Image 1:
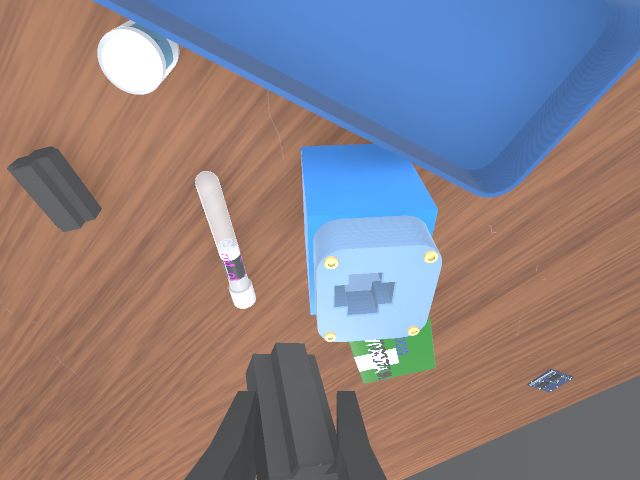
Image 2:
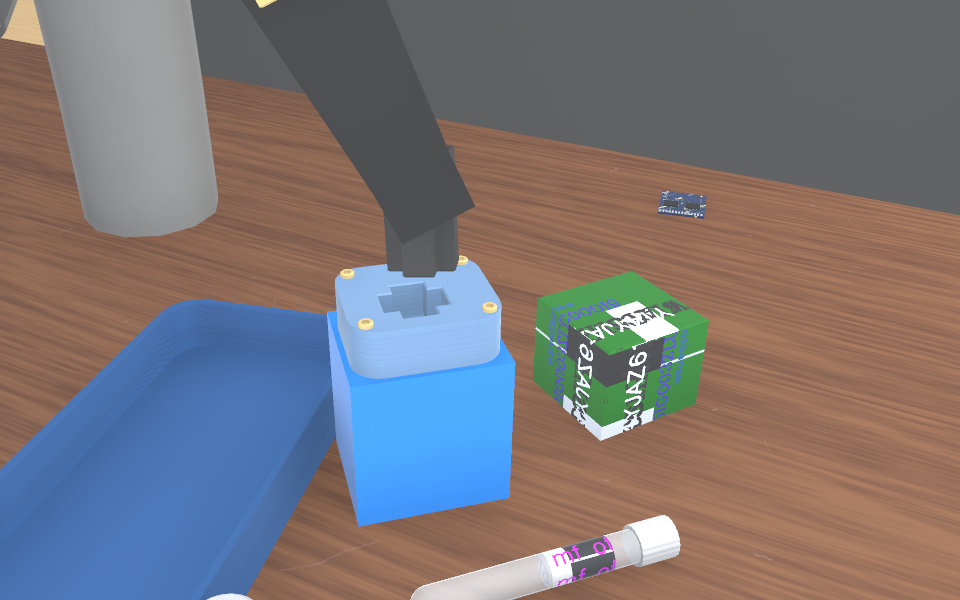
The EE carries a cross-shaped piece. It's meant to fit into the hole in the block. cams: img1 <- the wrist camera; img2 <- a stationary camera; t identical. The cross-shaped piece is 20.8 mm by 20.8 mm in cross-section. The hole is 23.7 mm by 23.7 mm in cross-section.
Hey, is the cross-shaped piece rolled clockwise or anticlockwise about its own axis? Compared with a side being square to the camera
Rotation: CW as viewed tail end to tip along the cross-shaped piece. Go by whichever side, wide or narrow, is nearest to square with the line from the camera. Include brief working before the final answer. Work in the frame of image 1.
Across its tip, its midline runs from (251, 361) to (307, 362)
Square to the camera, that would run from (250, 369) to (309, 355)
So it's rolled about 23° clockwise
Answer: Clockwise
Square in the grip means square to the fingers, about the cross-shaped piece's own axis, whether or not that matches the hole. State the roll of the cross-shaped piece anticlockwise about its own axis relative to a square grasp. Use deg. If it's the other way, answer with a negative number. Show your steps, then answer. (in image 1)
Across its tip, its midline runs from (251, 361) to (307, 362)
Square in the fingers, that would run from (250, 368) to (309, 355)
So it's rolled about 21° clockwise
Answer: -21
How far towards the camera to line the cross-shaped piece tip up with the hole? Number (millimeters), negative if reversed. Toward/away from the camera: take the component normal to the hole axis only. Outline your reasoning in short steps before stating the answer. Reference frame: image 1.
Image 1: tip at (280, 362), hole at (364, 295)
Image 2: tip at (423, 267), hole at (413, 299)
Let g be the gap along the axis, d the offset away from image 1's camera, and s the offset to the right in image 1
s ≈ -32.9 mm
In image 1 it looks 15.2 mm out along the axis: 0.75 g + 0.66 d + 0.1 s = 15.2
In image 2 it looks 3.4 mm across the axis (right is positive): 0.96 d - 0.29 s = 3.4
Solving: g = 30.3 mm, d = -6.4 mm
Answer: -6.4
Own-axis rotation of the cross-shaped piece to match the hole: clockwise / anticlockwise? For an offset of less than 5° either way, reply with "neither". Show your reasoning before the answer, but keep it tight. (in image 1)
Across its tip, its midline runs from (251, 361) to (307, 362)
Matched to the hole, that would run from (250, 368) to (309, 355)
So it's rolled about 21° clockwise
Answer: Anticlockwise
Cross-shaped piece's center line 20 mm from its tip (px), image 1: (291, 420)
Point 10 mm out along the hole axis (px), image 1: (368, 315)
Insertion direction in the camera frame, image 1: [-0.09, -0.63, 0.77]
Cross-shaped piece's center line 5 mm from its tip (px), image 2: (422, 251)
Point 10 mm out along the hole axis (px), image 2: (412, 274)
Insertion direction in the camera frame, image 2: [-0.02, 0.87, 0.49]
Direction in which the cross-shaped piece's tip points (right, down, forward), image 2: [0.03, 0.94, 0.35]
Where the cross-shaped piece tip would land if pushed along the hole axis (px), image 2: (424, 349)
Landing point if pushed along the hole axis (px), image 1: (280, 294)
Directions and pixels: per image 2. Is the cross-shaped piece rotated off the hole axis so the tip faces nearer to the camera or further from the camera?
Nearer
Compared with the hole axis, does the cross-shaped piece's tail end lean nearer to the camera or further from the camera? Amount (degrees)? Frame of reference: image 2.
9° further
